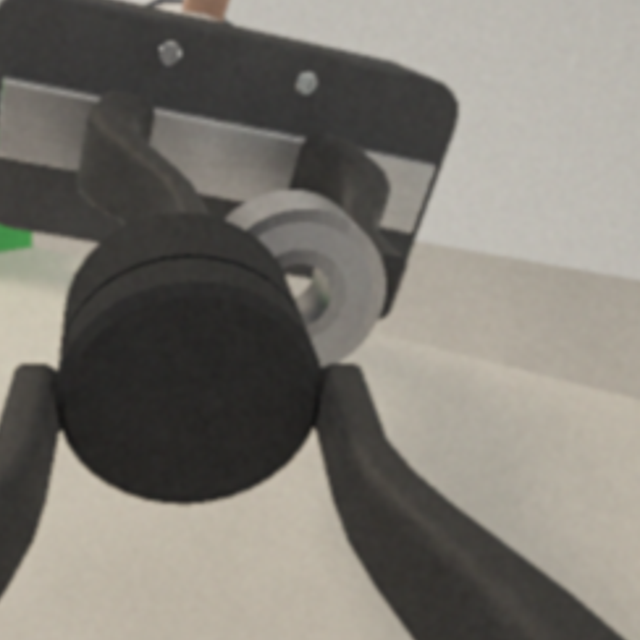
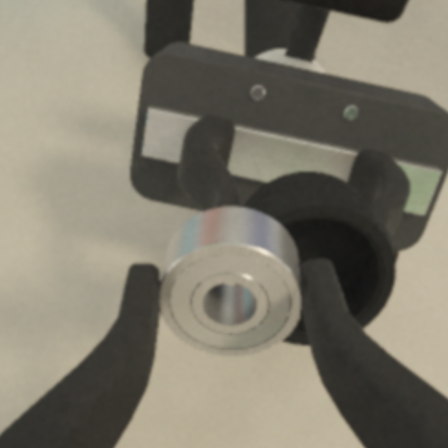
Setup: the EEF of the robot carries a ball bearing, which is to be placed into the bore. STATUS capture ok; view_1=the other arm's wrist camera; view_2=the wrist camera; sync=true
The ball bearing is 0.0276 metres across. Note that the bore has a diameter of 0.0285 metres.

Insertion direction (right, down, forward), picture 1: [0.06, 0.56, -0.82]
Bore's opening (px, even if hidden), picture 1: (178, 321)
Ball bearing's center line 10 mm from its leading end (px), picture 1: (287, 277)
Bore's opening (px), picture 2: (315, 280)
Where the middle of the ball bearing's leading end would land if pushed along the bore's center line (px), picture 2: (232, 256)
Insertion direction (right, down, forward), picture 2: [0.01, -0.49, 0.87]
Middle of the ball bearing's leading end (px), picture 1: (298, 296)
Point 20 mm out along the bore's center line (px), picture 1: (171, 267)
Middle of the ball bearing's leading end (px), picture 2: (232, 264)

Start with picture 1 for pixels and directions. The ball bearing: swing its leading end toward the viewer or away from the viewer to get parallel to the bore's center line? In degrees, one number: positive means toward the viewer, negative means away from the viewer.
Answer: -8

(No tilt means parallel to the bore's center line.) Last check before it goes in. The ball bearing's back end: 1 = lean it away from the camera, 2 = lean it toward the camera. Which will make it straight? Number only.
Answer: 2
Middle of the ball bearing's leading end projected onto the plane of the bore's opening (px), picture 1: (302, 307)
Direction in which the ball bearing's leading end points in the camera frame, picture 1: [0.04, 0.45, -0.89]
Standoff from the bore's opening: 3.7 mm
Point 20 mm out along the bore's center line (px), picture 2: (329, 330)
